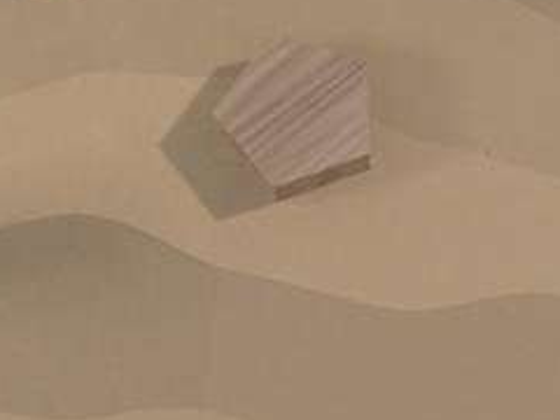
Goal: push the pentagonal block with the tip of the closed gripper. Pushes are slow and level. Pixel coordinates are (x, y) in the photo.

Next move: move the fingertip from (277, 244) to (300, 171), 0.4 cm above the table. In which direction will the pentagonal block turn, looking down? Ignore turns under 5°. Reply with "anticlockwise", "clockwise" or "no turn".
no turn
